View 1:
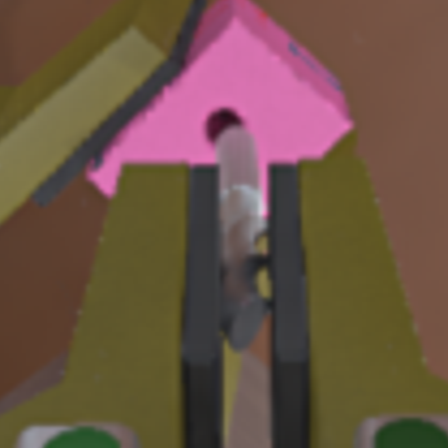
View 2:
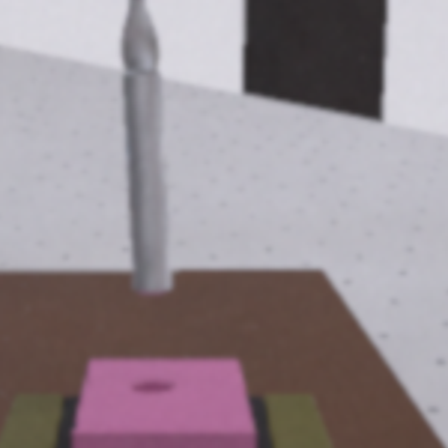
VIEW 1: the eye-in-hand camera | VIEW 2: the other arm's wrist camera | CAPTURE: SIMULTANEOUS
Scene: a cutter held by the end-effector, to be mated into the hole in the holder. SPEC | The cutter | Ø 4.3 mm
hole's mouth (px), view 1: x=224, y=129
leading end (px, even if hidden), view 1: x=236, y=146
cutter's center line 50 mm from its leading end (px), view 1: x=246, y=304
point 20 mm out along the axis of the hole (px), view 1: x=226, y=187
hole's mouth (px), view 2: x=151, y=384
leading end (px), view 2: x=152, y=291
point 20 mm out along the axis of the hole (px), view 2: x=151, y=205
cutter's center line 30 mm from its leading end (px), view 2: x=138, y=19
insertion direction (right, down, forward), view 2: [0.00, 0.99, 0.10]
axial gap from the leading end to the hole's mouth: 10 mm
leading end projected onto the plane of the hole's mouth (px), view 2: x=152, y=380
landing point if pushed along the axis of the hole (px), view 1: x=234, y=119

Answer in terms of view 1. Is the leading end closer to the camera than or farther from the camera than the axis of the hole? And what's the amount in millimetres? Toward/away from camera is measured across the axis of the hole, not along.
closer, 1 mm

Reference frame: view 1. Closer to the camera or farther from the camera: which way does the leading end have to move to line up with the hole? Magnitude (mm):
farther, 1 mm

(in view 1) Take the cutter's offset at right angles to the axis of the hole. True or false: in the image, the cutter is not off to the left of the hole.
True

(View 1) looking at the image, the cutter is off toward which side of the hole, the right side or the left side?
the right side

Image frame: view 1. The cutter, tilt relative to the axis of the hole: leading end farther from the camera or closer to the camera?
farther

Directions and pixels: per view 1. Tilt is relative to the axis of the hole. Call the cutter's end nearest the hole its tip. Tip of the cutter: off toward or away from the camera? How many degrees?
Away, 4°

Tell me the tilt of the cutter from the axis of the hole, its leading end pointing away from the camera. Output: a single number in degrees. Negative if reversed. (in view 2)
-3

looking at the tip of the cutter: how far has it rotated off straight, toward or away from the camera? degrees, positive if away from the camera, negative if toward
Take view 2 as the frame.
-3°
